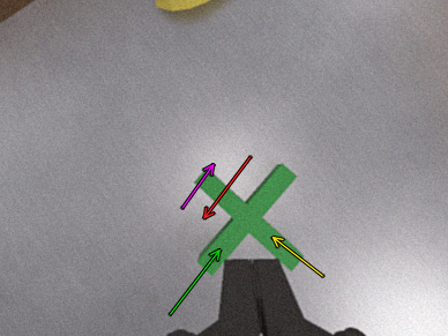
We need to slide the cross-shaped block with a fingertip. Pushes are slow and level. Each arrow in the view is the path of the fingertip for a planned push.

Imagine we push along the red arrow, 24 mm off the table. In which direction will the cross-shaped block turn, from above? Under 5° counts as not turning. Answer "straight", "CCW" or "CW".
CCW
